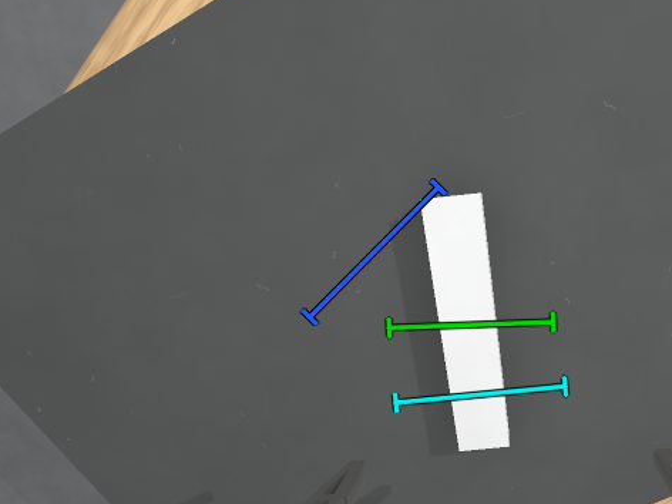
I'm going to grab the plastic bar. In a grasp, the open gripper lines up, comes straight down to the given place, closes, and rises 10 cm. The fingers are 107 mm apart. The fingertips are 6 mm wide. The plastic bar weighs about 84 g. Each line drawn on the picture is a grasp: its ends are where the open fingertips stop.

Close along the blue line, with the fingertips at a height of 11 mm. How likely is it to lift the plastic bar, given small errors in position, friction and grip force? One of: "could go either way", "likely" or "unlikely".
unlikely
